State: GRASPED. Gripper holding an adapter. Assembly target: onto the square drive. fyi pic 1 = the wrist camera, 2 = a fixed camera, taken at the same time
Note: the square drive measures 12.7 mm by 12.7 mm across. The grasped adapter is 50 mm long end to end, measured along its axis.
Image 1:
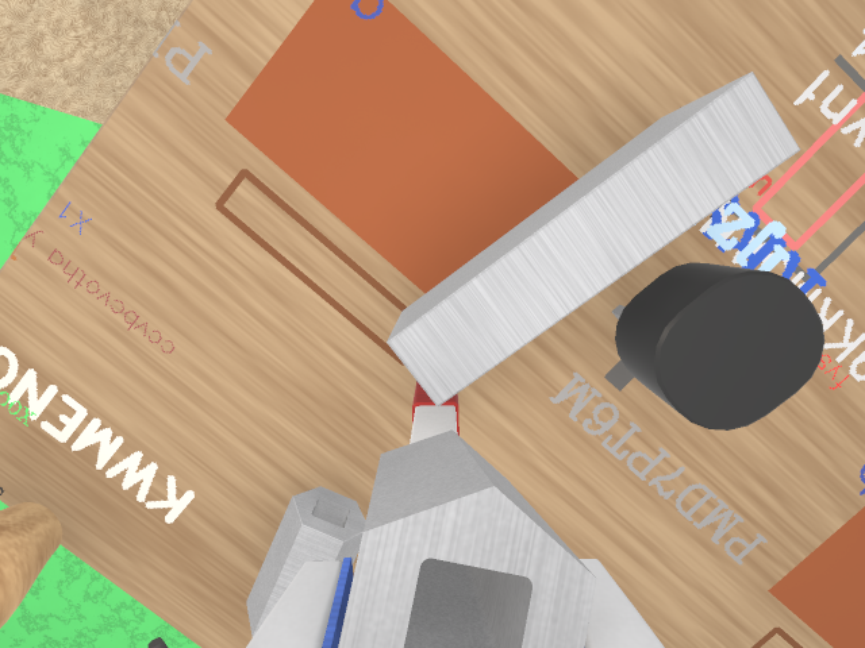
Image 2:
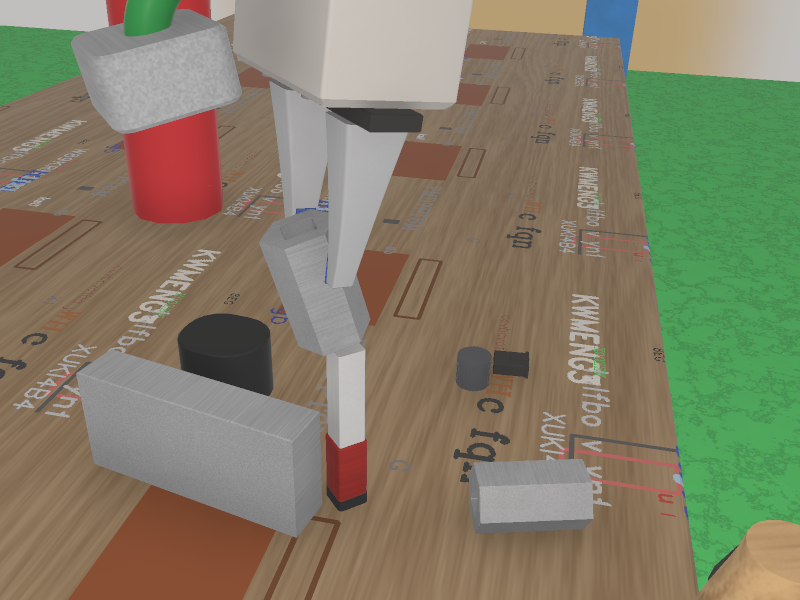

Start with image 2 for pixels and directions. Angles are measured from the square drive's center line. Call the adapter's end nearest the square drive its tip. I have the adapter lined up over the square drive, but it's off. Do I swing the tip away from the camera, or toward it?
Toward the camera.
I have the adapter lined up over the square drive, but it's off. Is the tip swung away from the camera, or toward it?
Away from the camera.
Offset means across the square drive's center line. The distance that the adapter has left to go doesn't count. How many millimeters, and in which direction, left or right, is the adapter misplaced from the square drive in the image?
4.3 mm, left
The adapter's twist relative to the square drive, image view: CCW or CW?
CW
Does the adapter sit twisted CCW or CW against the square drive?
It sits twisted 13.7° CW.
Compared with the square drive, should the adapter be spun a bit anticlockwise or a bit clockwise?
anticlockwise
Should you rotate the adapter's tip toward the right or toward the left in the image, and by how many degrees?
Toward the left, 15.6°
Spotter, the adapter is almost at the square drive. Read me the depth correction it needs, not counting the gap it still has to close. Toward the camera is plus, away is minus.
-0.9 mm
